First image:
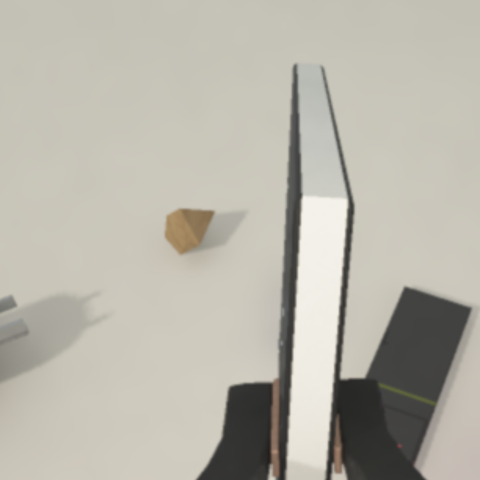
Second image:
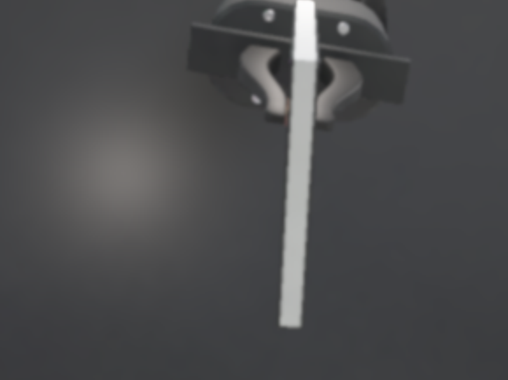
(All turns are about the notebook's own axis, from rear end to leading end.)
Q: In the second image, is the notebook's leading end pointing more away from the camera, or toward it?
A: Toward
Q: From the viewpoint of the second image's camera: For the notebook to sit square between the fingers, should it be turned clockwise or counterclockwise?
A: Clockwise
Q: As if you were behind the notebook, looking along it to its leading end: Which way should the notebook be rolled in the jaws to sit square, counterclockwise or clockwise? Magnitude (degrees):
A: 5° counterclockwise
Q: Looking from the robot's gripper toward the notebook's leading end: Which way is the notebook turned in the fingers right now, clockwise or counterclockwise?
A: Clockwise
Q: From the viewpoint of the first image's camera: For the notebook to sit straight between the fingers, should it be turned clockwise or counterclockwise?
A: Counterclockwise
